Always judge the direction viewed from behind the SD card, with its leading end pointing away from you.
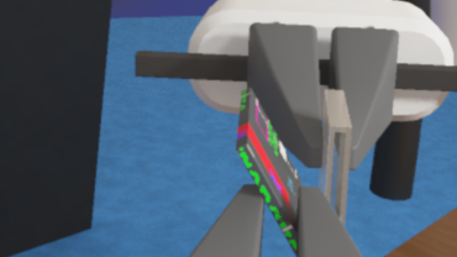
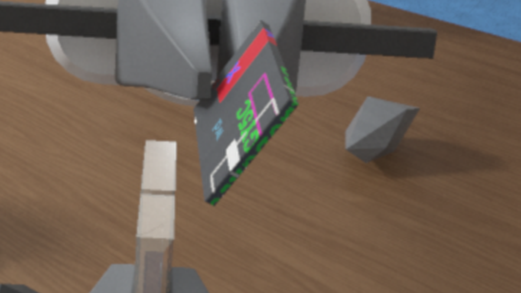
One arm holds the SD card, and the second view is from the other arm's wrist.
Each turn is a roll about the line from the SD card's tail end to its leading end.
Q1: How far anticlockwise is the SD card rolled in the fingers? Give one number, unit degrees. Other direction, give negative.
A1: 30

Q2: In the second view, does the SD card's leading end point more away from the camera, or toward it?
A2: toward
